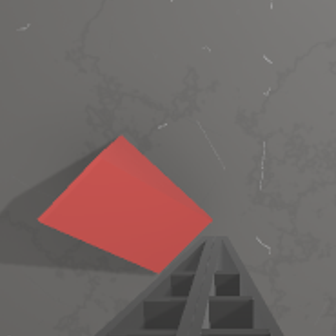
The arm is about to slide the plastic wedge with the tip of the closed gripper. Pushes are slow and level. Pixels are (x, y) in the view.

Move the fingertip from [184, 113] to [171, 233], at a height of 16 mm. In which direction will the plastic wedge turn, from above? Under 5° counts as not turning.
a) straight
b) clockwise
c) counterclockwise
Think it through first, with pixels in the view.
In the view, it goes mostly down.
The center of mass is at [121, 201].
The push's line passes right of the center of mass.
Pushing down, right of the center of mass, turns it clockwise.
Answer: b
